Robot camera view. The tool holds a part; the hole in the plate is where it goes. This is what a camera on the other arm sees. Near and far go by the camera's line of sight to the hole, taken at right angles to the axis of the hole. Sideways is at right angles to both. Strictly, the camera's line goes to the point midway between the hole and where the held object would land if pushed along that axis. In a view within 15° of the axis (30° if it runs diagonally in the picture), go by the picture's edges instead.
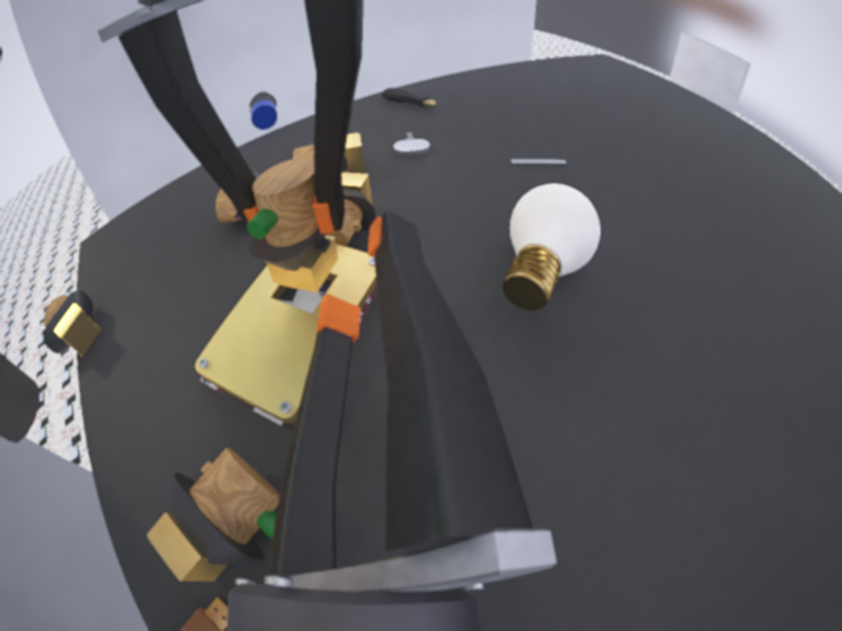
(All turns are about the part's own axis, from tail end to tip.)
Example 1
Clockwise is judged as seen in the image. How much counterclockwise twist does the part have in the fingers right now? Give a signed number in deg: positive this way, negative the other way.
-16

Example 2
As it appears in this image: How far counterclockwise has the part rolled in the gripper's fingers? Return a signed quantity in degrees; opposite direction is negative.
-16
